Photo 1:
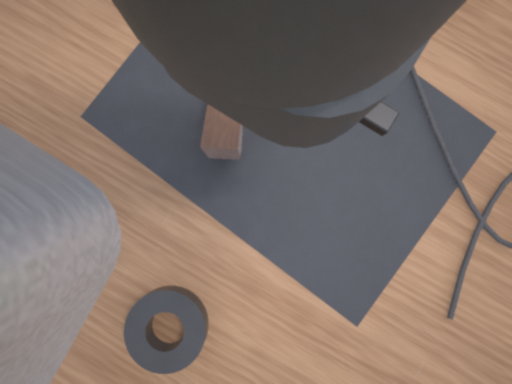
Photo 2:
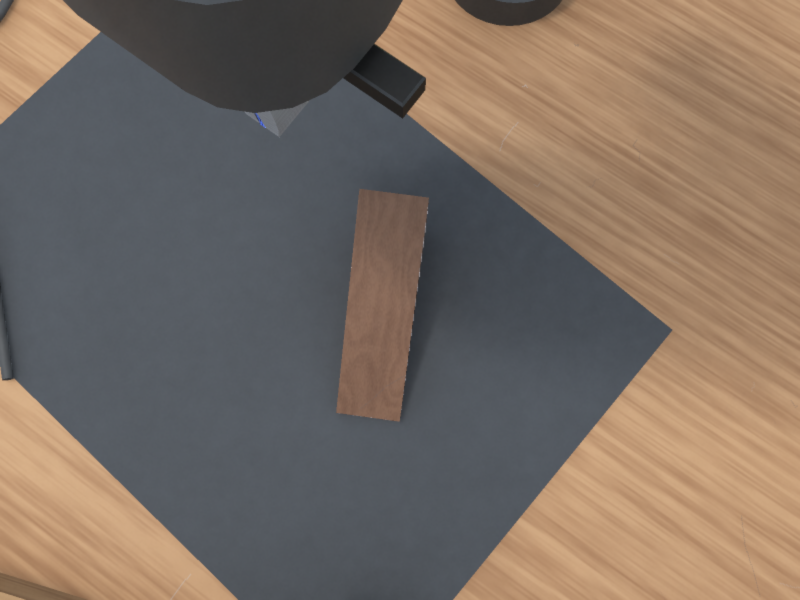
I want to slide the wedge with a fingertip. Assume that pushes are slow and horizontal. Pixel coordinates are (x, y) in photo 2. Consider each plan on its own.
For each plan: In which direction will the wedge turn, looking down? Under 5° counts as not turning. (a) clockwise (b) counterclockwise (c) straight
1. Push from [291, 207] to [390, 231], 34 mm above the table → a
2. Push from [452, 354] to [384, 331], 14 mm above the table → a
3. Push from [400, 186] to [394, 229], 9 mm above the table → c
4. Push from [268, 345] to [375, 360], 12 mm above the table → b
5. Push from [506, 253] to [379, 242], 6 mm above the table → b
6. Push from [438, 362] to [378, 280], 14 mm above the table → a
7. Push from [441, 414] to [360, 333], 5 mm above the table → a
